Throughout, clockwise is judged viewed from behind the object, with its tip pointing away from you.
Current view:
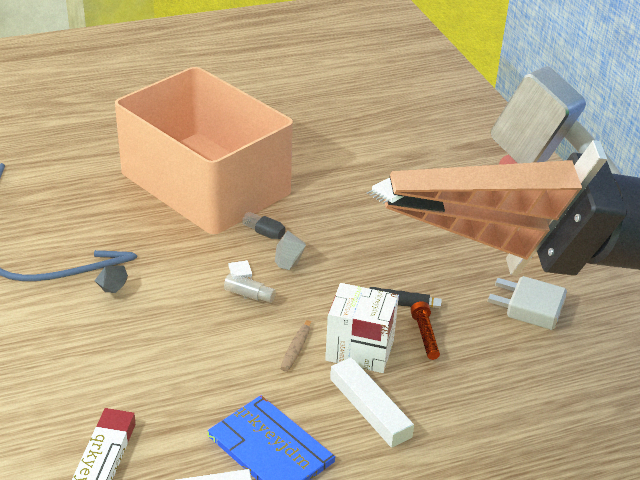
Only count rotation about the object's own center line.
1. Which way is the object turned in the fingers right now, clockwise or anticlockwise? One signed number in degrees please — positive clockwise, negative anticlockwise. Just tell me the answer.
19.2
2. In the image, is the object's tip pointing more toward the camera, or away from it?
toward
